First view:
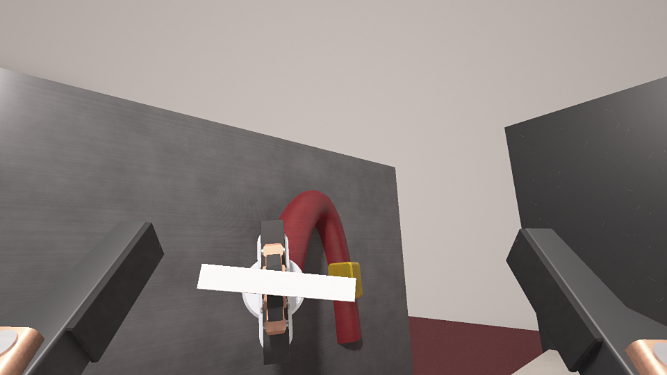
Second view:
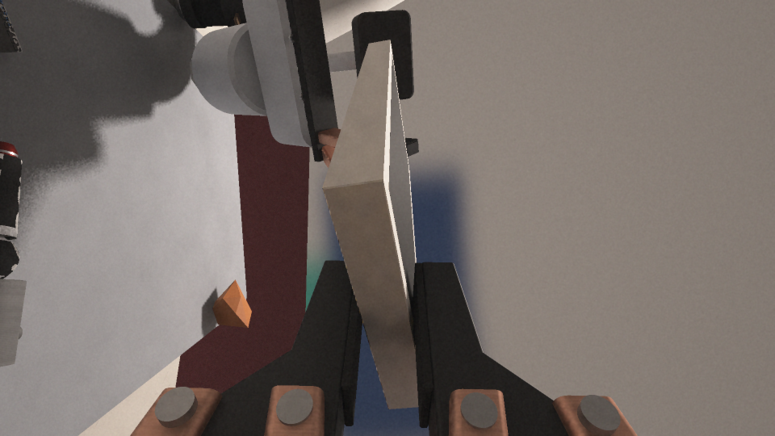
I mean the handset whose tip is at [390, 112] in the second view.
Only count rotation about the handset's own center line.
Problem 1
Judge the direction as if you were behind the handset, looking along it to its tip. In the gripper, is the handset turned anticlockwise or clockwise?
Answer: anticlockwise

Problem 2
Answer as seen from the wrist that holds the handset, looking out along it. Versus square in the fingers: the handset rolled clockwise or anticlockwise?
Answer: anticlockwise

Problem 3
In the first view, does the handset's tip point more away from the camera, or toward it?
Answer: toward

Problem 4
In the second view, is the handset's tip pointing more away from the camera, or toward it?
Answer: away
